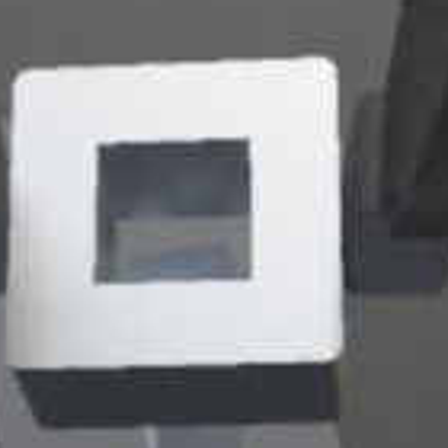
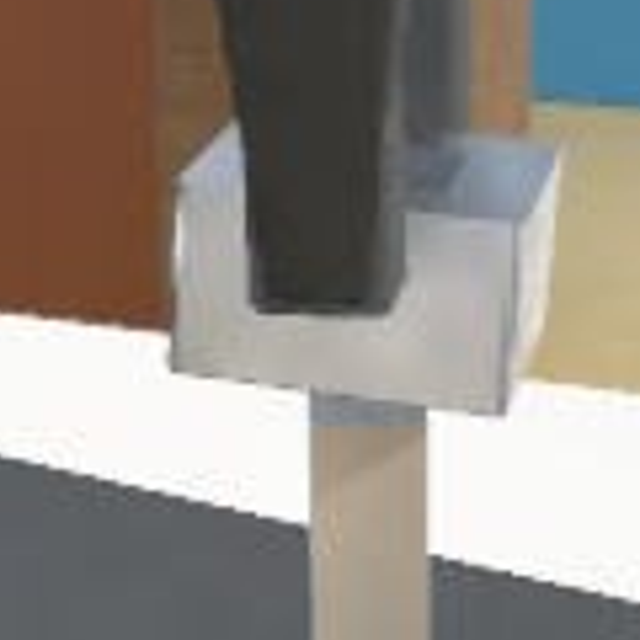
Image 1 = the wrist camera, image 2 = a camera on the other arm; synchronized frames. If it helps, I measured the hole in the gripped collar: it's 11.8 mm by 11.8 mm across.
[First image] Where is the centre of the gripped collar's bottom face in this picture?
[188, 284]
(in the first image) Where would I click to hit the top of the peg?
[187, 297]
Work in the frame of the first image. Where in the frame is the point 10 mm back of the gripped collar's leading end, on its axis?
[178, 233]
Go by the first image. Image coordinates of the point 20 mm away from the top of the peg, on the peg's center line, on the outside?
[185, 212]
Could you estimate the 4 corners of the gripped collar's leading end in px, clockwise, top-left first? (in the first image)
[42, 153], [337, 143], [344, 423], [34, 431]
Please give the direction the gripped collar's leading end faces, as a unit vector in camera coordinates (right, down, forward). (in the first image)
[0.09, 0.35, 0.93]
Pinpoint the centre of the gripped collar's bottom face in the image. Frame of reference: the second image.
[361, 346]
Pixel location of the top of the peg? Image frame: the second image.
[366, 400]
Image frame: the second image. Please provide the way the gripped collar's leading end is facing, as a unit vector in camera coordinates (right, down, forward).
[-0.07, 0.96, 0.27]
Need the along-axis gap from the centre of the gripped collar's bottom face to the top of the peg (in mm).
4.4 mm
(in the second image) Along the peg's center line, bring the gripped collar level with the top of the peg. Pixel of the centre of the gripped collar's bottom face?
[362, 401]
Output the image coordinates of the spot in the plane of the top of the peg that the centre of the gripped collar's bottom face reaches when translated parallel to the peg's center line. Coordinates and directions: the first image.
[189, 301]
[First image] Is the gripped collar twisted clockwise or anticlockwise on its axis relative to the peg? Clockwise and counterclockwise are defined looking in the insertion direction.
clockwise
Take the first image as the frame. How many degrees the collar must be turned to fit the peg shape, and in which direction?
13° counterclockwise
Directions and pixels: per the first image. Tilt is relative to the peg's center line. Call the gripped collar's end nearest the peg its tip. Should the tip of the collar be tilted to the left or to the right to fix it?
The tip should be tilted to the left.
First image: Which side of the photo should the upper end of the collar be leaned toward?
The right.
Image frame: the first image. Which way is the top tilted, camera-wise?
Away from the camera.
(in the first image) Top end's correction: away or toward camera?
toward
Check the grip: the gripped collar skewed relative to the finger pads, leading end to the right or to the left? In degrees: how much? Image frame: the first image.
right, 5°
